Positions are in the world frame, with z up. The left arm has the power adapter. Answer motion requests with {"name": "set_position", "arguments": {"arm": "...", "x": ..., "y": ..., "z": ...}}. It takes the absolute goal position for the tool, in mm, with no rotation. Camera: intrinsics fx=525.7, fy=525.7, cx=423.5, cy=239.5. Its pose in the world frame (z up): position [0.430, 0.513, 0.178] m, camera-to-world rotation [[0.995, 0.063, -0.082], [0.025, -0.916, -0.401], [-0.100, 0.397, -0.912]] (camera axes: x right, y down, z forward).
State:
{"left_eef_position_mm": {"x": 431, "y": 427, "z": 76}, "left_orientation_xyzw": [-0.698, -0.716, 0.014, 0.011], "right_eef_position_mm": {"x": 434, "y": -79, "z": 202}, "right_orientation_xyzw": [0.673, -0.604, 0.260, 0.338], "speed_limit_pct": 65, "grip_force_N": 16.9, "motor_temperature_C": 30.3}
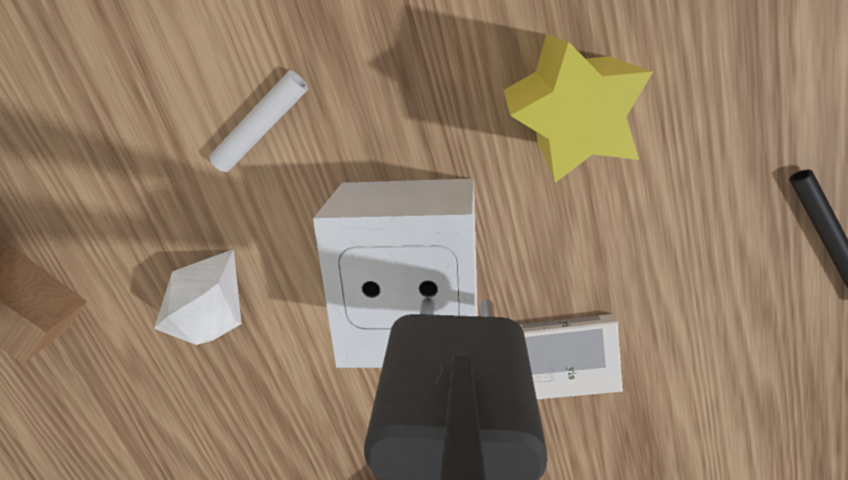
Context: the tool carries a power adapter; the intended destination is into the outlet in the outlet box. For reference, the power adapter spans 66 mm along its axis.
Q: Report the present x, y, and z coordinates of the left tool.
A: {"x": 431, "y": 427, "z": 76}

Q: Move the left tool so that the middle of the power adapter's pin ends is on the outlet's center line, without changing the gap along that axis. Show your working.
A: Now at {"x": 431, "y": 427, "z": 76}
Move by {"x": -19, "y": 3, "z": 0}
x: 431 - 19 = 412
y: 427 + 3 = 430
z: 76 + 0 = 76
=> {"name": "set_position", "arguments": {"arm": "left", "x": 412, "y": 430, "z": 76}}

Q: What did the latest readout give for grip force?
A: 16.9 N
